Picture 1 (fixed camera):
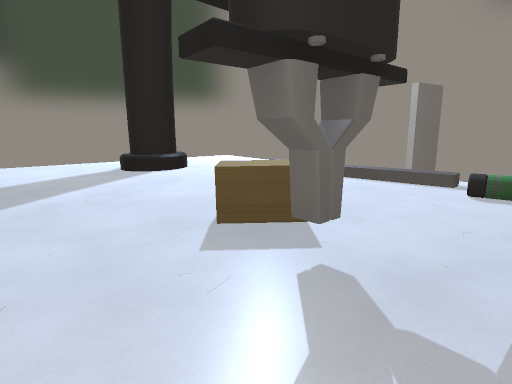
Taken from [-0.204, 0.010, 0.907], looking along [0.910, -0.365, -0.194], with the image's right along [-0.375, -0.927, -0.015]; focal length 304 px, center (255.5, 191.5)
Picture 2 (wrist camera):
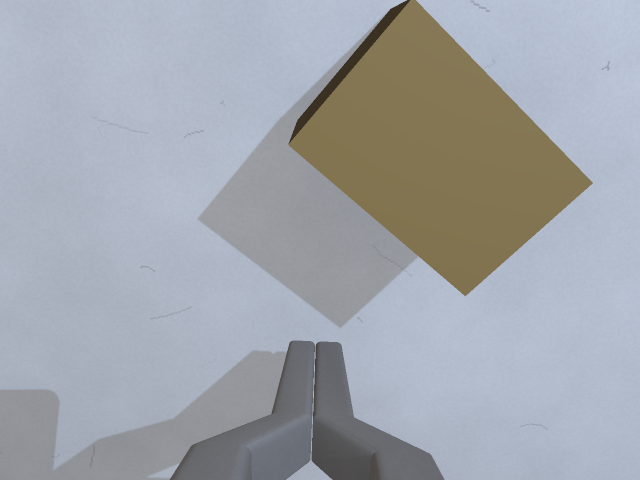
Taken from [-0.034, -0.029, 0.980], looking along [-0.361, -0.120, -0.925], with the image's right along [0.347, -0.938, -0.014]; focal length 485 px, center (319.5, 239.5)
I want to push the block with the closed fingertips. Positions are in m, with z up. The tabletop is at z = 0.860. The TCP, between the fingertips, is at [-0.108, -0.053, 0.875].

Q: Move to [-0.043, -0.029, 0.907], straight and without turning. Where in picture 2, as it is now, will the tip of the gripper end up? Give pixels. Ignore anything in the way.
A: [305, 101]

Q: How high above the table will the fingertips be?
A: 0.047 m

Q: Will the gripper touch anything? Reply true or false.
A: false

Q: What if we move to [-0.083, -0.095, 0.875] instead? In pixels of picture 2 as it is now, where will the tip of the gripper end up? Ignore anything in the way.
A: [503, 335]
